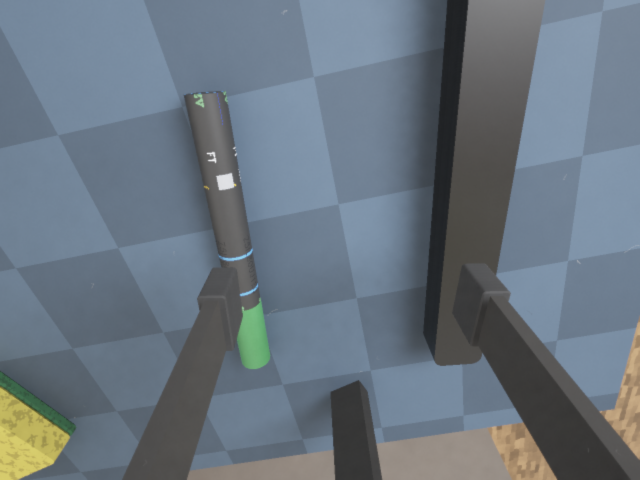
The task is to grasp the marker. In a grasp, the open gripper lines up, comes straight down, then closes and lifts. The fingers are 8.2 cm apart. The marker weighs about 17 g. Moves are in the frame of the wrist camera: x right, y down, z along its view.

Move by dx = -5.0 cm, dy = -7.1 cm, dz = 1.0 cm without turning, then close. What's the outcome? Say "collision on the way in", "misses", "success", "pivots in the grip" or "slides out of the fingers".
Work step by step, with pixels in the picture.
Open fingertips: [124, 115] and [325, 113]
Their height above the table: 0.5 cm
Way in: clear.
The fingers overlap it by 1.1 cm from their tips.
Width at the pads: 1.5 cm
Once gripped, the pads press on it head-on.
Weight: about 17 g
Center of mass: [235, 251], 6.3 cm horizontally from the middle of where it's gripped
The pads can hold that.
Answer: success
